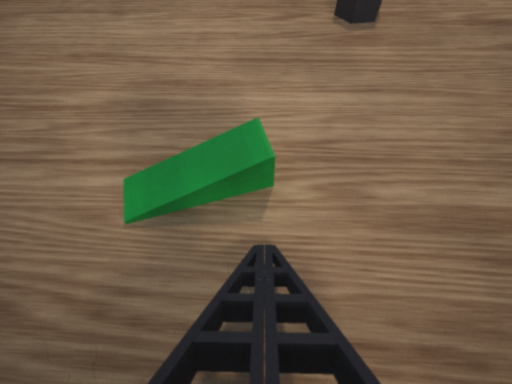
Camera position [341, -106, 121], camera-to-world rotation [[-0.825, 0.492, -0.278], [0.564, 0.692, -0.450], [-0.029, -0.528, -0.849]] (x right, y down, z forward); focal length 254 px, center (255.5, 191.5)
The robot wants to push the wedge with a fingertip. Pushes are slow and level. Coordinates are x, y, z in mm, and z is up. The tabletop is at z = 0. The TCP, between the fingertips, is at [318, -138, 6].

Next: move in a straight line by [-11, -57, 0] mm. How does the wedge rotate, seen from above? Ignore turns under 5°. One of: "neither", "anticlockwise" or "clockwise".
anticlockwise
